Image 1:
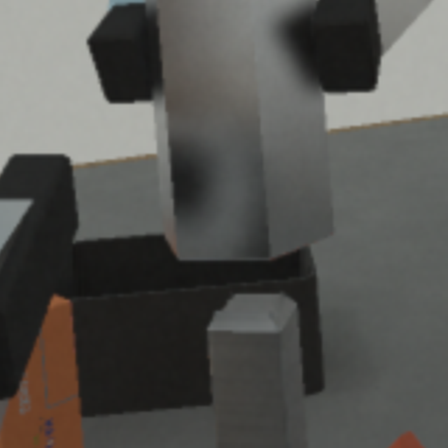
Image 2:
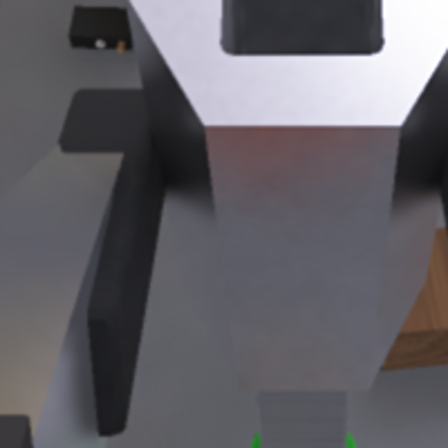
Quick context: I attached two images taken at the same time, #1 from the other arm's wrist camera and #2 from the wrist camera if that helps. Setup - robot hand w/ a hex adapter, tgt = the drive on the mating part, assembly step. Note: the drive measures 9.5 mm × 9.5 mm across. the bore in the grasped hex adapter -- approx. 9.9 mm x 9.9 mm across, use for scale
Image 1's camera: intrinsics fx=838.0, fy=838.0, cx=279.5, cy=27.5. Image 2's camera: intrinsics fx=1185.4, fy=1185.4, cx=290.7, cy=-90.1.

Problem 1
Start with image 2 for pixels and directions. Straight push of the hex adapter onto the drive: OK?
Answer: Yes. It's lined up and straight, so guide it straight on.
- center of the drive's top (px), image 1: [252, 302]
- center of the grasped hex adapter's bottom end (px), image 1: [247, 236]
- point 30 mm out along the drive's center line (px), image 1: [233, 65]
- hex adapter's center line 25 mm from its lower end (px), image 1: [231, 37]
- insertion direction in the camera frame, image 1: [0.08, 1.00, 0.04]
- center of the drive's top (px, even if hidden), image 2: [303, 318]
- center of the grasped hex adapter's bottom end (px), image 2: [302, 282]
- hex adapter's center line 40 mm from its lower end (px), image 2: [302, 35]
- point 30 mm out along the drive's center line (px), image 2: [302, 169]
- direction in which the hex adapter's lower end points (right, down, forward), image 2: [0.01, 0.65, 0.76]
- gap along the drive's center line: 8.4 mm
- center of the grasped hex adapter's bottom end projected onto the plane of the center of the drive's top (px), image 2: [303, 318]
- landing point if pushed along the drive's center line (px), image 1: [252, 302]
